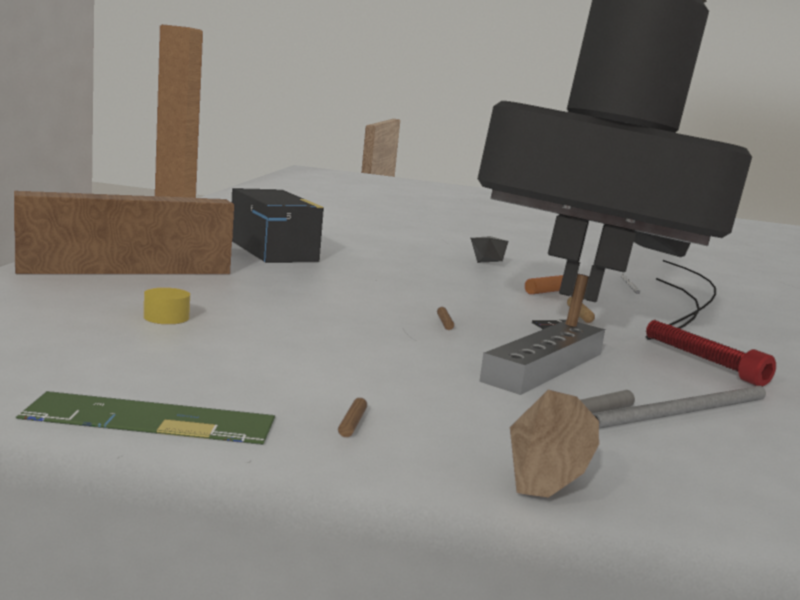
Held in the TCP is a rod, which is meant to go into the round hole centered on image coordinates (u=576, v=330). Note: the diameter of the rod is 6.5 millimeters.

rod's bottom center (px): x=571, y=324
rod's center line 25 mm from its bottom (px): x=581, y=282
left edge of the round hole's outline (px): x=570, y=329
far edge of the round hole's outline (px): x=576, y=329
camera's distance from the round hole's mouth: 48.7 cm
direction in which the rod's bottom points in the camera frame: [-0.20, 0.96, 0.18]

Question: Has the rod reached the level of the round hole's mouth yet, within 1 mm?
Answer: yes
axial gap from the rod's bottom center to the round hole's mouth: 0.5 mm
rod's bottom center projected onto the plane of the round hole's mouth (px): x=570, y=325

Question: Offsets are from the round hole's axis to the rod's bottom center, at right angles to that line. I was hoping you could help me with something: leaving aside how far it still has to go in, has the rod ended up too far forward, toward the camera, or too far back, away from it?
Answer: back

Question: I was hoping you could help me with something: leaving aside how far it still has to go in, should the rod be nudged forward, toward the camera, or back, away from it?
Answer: forward
